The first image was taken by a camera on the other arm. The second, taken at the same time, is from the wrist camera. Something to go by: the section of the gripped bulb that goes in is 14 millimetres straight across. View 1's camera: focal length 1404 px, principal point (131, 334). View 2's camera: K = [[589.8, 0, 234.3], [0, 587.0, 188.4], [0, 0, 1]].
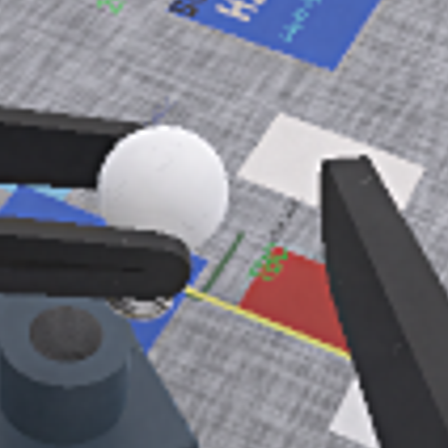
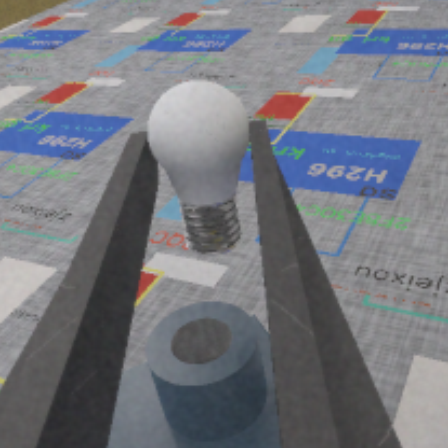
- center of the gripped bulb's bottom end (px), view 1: (137, 294)
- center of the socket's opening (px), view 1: (66, 333)
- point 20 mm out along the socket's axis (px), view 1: (70, 266)
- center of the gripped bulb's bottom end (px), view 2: (213, 241)
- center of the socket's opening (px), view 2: (201, 340)
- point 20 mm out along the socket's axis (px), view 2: (185, 276)
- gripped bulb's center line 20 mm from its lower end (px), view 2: (203, 167)
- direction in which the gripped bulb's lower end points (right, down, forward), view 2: [0.10, 0.89, 0.45]
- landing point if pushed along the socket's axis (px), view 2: (226, 301)
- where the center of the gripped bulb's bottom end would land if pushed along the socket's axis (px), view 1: (129, 359)
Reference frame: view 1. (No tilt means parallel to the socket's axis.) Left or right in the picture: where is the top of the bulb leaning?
Right
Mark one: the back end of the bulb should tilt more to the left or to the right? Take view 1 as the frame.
left
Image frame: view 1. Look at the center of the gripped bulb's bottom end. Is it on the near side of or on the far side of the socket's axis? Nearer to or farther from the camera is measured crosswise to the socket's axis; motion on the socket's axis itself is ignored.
near side
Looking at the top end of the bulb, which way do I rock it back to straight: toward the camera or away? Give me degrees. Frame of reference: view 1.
Away from the camera, 2.6°
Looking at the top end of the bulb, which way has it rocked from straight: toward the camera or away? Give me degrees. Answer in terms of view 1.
Toward the camera, 2.6°
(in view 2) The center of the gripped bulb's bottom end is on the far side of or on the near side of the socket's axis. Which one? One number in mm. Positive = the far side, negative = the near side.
+11.6
